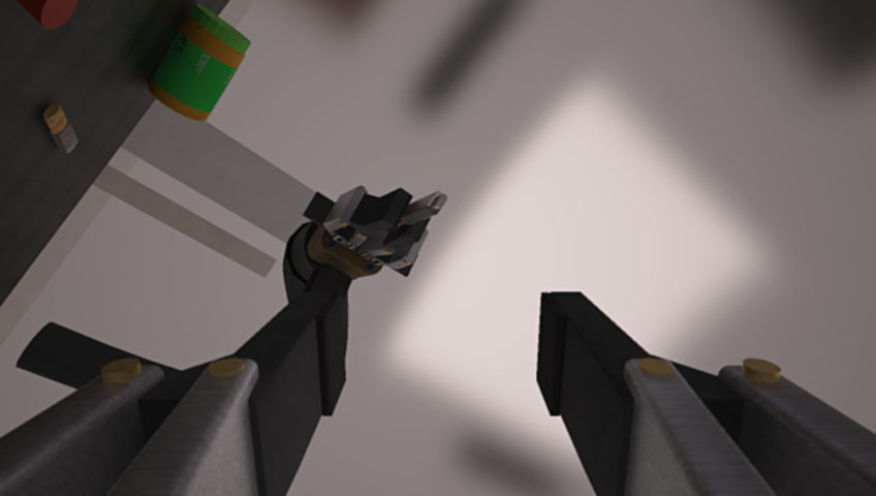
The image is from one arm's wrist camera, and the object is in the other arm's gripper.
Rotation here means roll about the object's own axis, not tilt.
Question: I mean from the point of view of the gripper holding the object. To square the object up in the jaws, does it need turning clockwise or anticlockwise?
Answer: clockwise

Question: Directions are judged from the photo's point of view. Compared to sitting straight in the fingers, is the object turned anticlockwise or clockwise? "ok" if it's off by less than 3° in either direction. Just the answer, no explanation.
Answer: clockwise
